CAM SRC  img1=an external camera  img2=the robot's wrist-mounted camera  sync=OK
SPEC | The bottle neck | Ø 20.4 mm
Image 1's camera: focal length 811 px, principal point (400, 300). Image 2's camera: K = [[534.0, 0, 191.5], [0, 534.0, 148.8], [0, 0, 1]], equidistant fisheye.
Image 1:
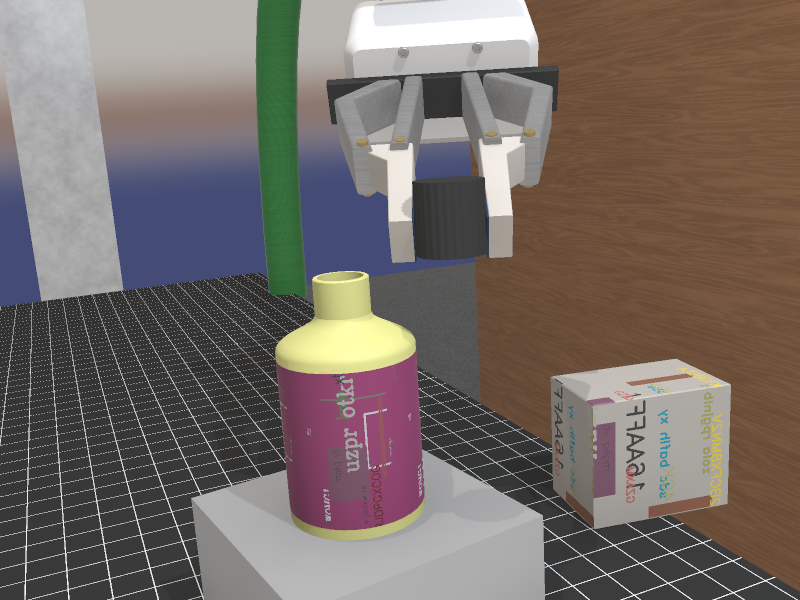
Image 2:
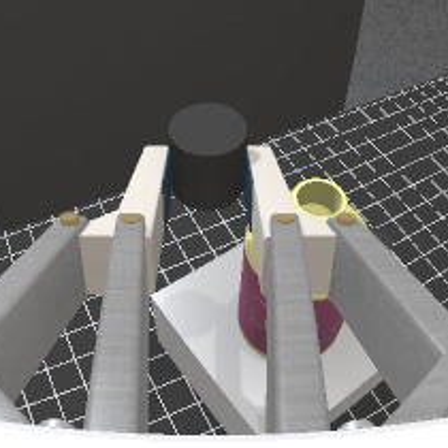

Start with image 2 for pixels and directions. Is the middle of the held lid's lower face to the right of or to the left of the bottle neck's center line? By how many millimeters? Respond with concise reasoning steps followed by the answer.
Leading end at (207, 183), bottle neck at (319, 198)
Gap along the axis ≈ 6.4 mm
Pushed straight on, it lands at (207, 195)
Its miss has a component of 112.1 px to the left
Scale that way ≈ 2.81 px/mm
Offset = 112.1 / 2.81 = 39.9 mm
=> left, 39.9 mm

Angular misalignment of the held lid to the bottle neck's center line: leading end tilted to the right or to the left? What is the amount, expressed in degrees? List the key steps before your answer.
Leading end at (207, 183)
20 mm back along its center line: (207, 141)
If it were straight, that would be at (207, 141)
The difference has a component of 0.1 px to the right
At about 3.11 px/mm, that's 0.1 / 3.11 = 0.0 mm
Its upper end leans asin(0.0 / 20) = 0° that way
=> 0°

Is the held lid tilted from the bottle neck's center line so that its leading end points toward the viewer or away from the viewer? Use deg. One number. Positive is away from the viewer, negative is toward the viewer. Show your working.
Leading end at (207, 183)
20 mm back along its center line: (207, 141)
If it were straight, that would be at (207, 141)
The difference has a component of 0.0 px away from the viewer
At about 2.19 px/mm, that's 0.0 / 2.19 = 0.0 mm
Its upper end leans asin(0.0 / 20) = 0° that way
=> 0

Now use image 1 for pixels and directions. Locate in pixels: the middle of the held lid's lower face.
(451, 253)

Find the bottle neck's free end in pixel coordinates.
(340, 276)

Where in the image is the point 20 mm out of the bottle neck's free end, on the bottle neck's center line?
(335, 220)

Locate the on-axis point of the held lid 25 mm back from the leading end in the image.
(448, 181)

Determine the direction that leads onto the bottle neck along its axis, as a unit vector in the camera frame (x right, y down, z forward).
[0.06, 0.97, 0.22]

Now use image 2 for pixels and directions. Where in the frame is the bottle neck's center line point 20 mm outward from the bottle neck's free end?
(328, 159)

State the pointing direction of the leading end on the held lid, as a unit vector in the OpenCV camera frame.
[0.02, 0.71, 0.70]

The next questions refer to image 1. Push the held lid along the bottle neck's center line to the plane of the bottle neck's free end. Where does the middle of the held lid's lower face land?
(452, 271)

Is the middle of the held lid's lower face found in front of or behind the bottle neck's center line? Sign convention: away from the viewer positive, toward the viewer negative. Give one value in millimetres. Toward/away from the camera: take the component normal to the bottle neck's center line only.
-4.2
